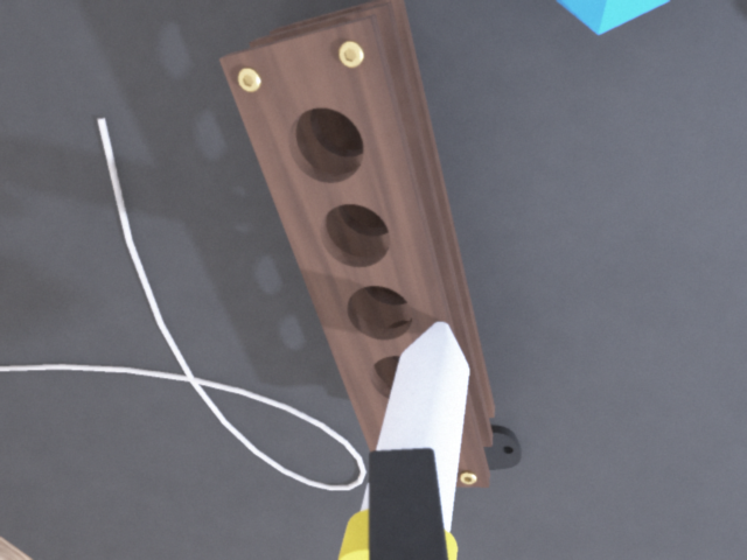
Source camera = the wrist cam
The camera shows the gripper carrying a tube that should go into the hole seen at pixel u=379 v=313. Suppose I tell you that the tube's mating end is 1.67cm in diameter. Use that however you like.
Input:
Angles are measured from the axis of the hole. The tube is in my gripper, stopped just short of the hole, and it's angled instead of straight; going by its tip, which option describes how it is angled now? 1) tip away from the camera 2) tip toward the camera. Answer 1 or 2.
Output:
2

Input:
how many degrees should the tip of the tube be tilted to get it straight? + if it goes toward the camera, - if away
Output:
-3°

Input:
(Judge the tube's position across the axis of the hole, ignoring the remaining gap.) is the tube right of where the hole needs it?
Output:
yes

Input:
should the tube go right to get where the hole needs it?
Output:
no

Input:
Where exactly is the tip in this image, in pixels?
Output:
(441, 327)

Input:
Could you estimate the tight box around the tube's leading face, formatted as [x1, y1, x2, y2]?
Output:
[433, 321, 449, 334]

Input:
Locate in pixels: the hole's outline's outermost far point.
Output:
(373, 338)

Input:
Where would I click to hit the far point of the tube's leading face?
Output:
(439, 333)

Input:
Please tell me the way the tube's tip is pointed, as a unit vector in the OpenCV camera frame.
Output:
[0.21, -0.58, 0.78]

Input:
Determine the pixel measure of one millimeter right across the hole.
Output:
3.8

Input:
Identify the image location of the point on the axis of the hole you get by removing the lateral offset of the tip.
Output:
(379, 314)

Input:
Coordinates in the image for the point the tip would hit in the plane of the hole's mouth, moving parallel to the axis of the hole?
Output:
(441, 327)
